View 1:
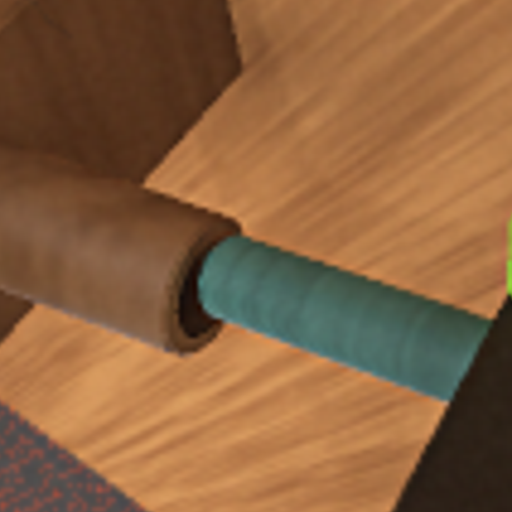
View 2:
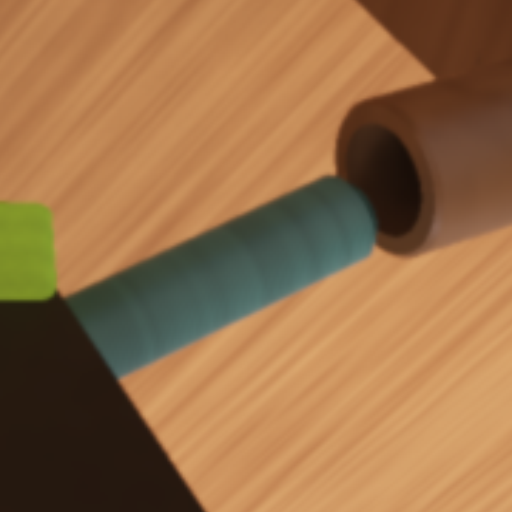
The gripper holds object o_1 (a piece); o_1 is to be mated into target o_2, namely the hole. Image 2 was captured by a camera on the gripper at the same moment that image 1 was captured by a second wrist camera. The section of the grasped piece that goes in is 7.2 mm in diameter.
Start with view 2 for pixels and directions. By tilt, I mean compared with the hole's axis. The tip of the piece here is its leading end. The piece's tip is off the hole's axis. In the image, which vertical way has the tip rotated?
Up
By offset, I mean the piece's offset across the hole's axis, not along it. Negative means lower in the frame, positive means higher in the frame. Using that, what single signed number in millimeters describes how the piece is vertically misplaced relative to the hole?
-1.7 mm
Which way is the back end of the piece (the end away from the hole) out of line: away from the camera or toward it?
Away from the camera
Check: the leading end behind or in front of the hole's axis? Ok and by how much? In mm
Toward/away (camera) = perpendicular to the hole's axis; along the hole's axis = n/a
2.2 mm behind
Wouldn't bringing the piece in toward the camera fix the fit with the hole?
Yes
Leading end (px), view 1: (219, 272)
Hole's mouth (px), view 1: (209, 287)
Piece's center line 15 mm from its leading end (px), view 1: (369, 325)
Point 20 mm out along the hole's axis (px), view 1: (420, 363)
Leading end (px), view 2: (355, 211)
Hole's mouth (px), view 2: (382, 180)
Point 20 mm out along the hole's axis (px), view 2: (147, 251)
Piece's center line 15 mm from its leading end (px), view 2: (189, 291)
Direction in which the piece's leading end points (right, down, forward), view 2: [0.89, -0.40, 0.23]
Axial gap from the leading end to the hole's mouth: 1.6 mm
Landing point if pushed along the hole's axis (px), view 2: (373, 206)
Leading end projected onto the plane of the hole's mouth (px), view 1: (202, 266)
